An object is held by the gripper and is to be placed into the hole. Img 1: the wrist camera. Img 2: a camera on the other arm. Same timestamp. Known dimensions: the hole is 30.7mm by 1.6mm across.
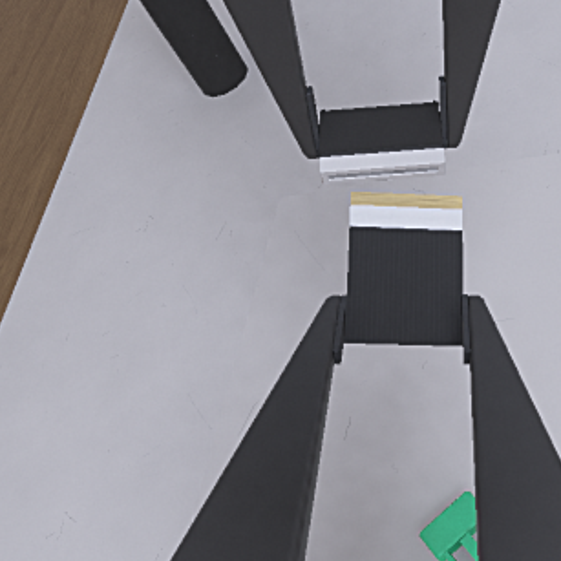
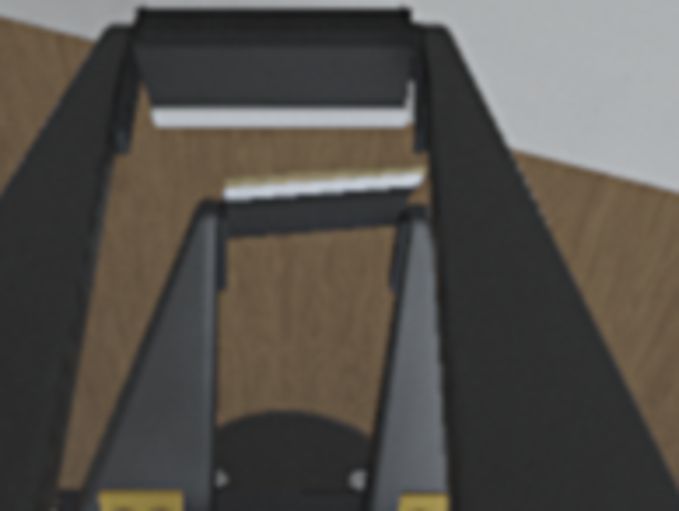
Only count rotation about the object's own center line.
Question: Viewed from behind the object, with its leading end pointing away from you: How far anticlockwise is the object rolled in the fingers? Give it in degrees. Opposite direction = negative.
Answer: -6
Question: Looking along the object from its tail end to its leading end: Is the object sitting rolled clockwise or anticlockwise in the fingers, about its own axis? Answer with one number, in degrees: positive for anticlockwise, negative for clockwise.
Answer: -6
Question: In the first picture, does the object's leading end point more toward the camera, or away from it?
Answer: away
